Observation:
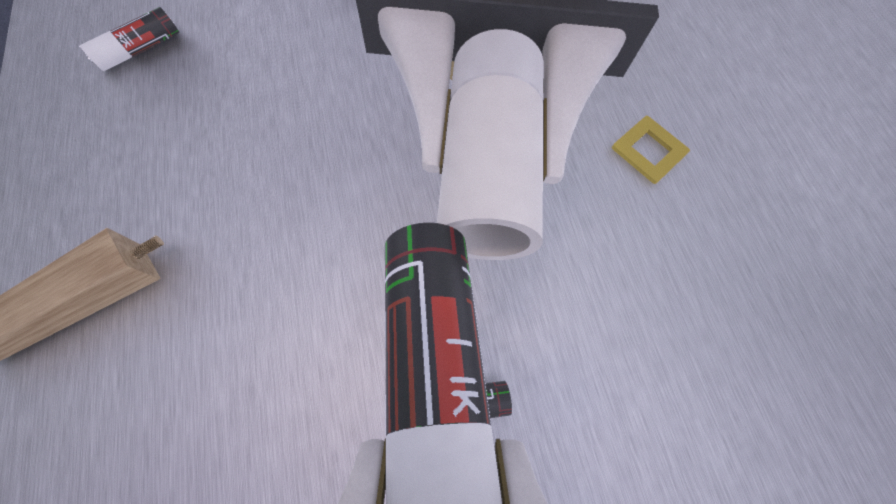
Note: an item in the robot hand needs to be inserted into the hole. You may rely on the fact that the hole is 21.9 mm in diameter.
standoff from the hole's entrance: 3 mm
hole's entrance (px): [487, 241]
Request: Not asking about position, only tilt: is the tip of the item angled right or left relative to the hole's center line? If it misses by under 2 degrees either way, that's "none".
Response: left
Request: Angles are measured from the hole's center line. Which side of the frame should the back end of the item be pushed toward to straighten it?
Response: Left
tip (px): [425, 245]
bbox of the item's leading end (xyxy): [384, 221, 465, 265]
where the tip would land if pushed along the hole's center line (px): [426, 236]
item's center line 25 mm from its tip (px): [432, 337]
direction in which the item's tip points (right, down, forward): [-0.09, -0.85, 0.51]
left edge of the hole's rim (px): [446, 238]
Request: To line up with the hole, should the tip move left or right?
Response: right
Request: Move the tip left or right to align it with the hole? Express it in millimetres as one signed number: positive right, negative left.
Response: +16
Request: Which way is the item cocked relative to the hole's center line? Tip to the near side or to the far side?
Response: far side
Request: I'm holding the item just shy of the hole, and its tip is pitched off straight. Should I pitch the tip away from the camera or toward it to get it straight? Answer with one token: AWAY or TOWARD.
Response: TOWARD
